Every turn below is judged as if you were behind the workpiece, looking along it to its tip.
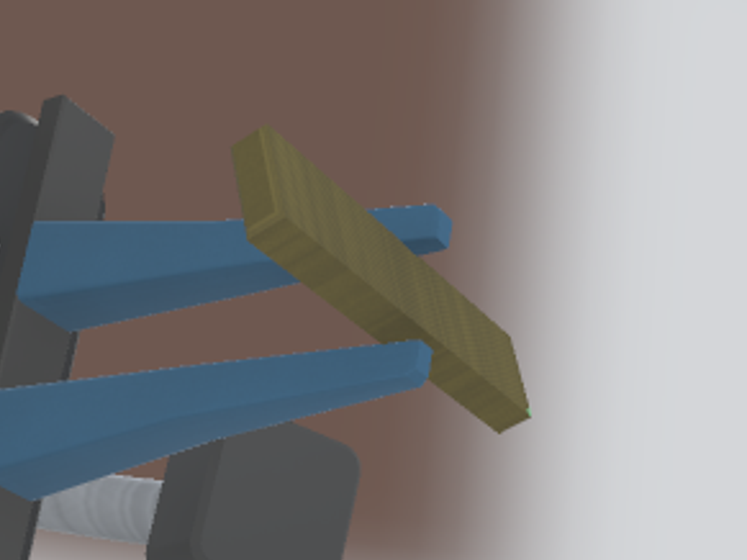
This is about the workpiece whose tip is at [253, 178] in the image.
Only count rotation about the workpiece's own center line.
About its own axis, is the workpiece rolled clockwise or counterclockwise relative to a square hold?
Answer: Clockwise
